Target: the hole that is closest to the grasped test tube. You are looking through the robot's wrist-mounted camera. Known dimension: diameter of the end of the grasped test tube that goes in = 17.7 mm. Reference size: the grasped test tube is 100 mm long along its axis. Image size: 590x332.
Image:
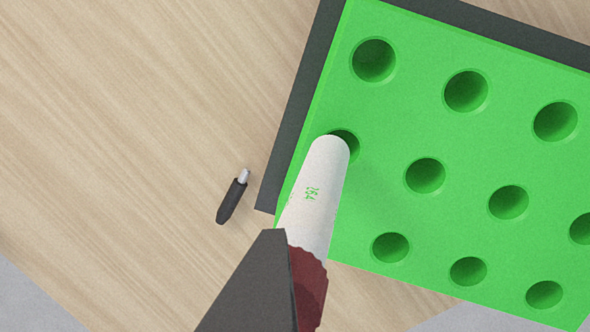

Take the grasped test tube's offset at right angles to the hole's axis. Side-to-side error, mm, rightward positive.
-4.7 mm
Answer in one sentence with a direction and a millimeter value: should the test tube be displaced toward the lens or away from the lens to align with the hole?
It should be displaced 2.8 mm away from the lens.
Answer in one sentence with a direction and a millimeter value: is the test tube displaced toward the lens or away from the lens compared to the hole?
It is displaced 2.8 mm toward the lens.
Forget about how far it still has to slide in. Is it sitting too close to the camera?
Yes
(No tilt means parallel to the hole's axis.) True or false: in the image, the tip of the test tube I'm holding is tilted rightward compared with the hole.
True
